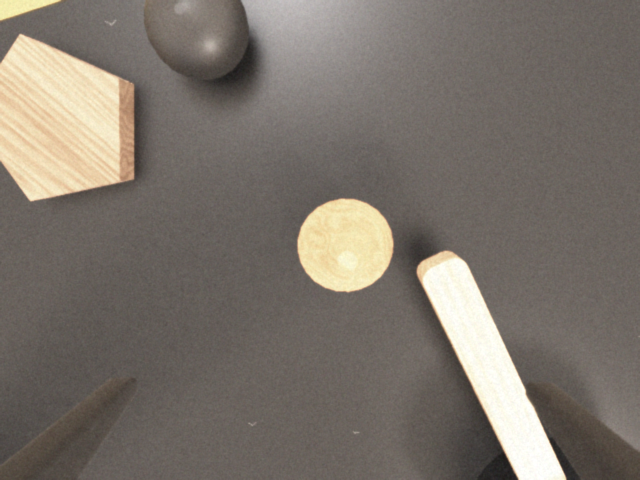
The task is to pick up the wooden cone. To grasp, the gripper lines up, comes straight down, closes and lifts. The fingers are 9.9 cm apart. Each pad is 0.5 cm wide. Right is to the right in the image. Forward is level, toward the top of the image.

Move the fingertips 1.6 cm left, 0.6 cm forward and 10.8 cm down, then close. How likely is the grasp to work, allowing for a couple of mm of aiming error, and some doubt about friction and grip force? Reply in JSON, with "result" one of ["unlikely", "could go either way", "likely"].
{"result": "could go either way"}

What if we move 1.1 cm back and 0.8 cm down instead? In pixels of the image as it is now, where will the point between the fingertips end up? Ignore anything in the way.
(327, 404)

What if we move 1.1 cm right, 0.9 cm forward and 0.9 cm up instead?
(375, 374)
